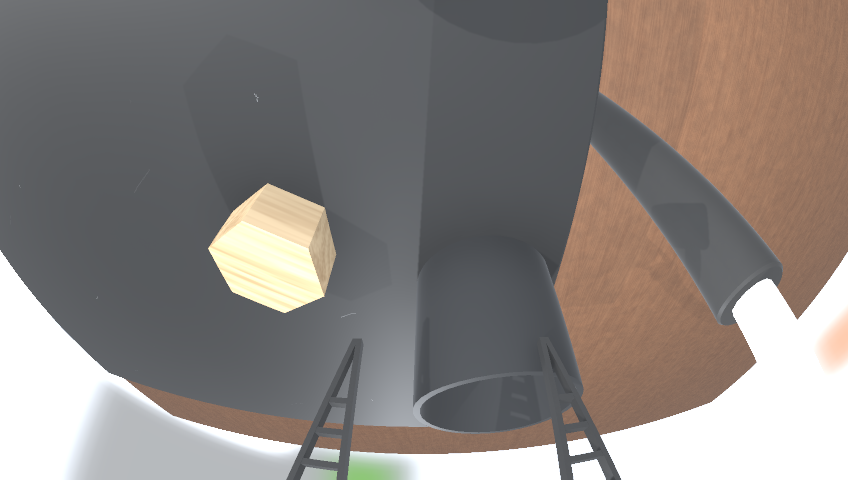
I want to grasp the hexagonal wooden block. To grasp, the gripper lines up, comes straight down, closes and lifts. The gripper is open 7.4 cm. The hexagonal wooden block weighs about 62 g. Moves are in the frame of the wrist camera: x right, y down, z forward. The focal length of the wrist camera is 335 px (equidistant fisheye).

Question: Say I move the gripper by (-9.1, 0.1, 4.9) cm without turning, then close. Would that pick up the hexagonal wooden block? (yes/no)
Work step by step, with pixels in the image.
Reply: Open fingertips: (236, 309) and (348, 317)
Their height above the table: 3.5 cm
Way in: clear.
Between the pads: nothing. They close 0.2 cm short of it.
Answer: no

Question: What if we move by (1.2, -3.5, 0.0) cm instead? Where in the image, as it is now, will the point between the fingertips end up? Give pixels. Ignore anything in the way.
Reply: (483, 258)

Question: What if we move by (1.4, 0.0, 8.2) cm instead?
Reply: (462, 305)

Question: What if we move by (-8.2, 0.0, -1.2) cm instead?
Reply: (253, 343)

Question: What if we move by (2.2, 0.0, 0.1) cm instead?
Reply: (503, 340)

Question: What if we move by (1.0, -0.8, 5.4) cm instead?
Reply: (462, 301)

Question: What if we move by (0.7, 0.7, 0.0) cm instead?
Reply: (469, 359)

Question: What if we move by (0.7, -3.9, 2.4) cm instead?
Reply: (463, 247)

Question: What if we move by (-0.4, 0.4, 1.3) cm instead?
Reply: (441, 342)
